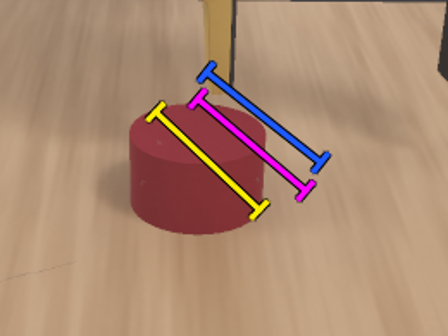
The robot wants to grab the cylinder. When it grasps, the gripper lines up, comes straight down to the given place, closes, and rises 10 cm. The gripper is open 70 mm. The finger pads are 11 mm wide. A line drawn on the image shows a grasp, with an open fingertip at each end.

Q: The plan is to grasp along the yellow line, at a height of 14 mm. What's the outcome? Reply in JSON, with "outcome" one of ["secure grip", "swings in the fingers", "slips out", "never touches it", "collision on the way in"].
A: {"outcome": "secure grip"}
